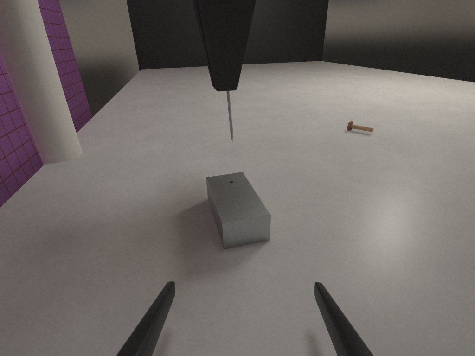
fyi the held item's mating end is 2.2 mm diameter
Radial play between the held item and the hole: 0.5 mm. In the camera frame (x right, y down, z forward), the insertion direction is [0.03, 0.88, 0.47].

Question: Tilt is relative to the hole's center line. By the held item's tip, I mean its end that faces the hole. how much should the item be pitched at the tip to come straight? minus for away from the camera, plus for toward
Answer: -6.0°
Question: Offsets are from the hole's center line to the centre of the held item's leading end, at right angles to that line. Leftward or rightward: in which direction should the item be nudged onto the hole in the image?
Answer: Leftward
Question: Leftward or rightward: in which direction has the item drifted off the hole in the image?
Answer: Rightward
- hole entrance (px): [231, 182]
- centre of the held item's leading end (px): [232, 141]
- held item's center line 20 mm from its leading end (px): [230, 115]
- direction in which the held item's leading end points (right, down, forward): [0.08, 0.92, 0.37]
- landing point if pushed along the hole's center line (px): [234, 181]
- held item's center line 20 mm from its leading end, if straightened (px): [231, 115]
